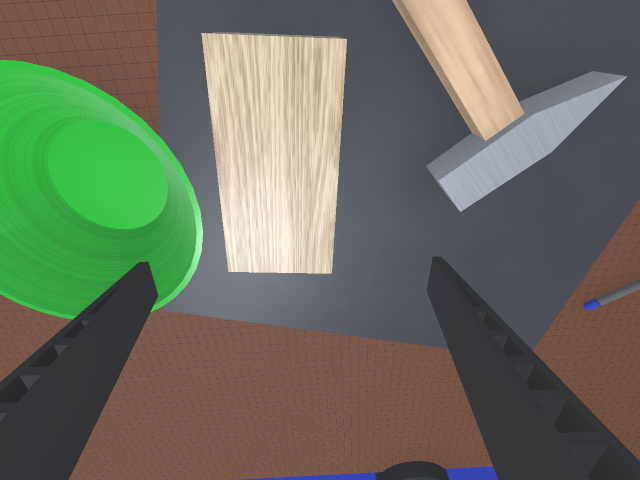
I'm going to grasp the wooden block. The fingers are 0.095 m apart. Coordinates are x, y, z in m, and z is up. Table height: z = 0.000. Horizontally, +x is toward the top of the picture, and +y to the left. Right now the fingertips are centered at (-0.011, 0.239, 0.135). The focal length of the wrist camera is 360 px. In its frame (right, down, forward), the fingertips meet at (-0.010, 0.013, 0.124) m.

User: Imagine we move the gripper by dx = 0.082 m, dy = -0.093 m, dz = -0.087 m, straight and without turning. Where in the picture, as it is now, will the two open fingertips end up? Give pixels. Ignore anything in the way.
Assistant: (398, 7) and (611, 6)

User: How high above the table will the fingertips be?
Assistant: 0.048 m

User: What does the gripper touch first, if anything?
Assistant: Nothing
